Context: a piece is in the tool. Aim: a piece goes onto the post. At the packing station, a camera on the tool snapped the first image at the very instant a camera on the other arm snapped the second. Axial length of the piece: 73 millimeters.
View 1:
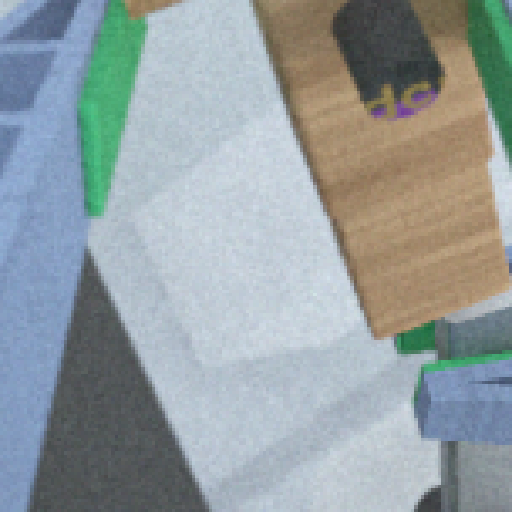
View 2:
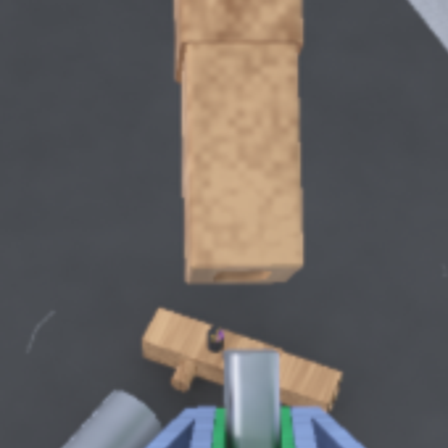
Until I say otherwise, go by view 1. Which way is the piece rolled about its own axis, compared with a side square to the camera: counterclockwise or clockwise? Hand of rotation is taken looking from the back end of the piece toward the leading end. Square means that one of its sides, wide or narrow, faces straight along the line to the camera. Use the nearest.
Counterclockwise
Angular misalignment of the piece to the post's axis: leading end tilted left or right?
Right
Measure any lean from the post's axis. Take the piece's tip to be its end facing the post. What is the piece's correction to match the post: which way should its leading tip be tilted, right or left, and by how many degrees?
Left, 6 degrees
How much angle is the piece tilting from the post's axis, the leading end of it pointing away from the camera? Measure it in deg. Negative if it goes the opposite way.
+1
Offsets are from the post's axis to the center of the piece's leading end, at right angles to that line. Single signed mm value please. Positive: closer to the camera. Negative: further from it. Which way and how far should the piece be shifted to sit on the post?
-2.1
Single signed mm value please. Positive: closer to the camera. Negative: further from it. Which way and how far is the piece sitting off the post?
2.1
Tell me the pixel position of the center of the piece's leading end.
[424, 269]
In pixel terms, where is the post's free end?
[476, 293]
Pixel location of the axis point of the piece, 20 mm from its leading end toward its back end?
[394, 155]
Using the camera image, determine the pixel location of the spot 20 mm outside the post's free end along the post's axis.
[475, 180]
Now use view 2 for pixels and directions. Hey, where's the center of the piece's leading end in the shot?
[241, 275]
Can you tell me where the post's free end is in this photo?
[250, 351]
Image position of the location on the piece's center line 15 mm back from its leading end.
[238, 137]
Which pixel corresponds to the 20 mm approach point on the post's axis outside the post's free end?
[244, 155]
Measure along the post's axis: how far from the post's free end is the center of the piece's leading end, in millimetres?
7.7 mm
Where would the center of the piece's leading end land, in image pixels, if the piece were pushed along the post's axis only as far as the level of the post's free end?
[243, 348]
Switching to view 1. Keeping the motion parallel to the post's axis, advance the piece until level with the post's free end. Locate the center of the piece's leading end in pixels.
[426, 310]
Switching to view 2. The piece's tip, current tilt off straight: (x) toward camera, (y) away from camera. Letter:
x
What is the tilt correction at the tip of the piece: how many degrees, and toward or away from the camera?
7° away from the camera
